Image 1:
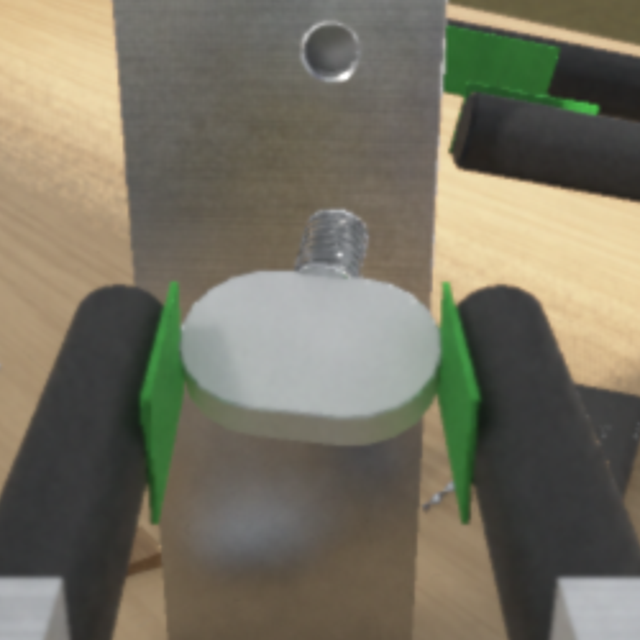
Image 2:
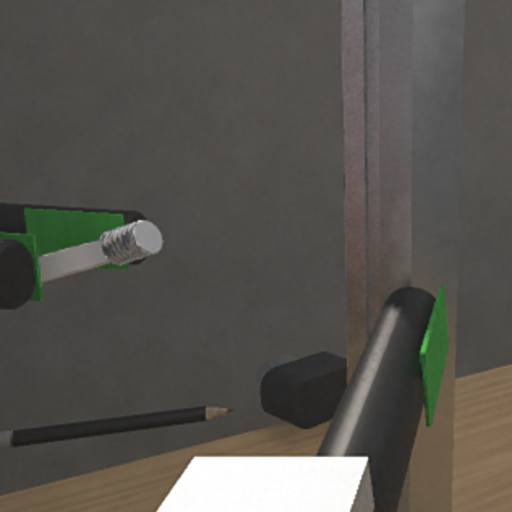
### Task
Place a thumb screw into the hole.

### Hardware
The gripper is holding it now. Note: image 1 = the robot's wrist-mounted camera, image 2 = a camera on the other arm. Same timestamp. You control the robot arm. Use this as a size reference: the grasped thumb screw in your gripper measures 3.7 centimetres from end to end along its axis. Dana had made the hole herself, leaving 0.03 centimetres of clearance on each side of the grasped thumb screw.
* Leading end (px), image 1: [336, 231]
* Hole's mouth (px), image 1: [330, 51]
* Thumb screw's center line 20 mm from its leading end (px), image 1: [315, 329]
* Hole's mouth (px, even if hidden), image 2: [372, 206]
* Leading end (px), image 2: [148, 236]
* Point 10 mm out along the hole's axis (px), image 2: [336, 204]
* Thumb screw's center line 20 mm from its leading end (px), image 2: [92, 255]
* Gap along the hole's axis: 62 mm
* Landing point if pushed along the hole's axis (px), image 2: [368, 251]
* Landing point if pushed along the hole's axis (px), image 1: [347, 109]
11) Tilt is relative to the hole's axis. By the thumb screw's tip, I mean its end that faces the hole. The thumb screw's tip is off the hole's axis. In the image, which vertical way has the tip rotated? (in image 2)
Up
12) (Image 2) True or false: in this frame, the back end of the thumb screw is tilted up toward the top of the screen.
False
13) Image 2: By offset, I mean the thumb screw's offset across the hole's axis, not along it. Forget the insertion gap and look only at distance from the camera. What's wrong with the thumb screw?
Too close to the camera.
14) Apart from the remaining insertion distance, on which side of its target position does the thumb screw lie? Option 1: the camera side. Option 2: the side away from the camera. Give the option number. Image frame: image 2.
1
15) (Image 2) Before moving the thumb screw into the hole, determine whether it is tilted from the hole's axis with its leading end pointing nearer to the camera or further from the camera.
Nearer
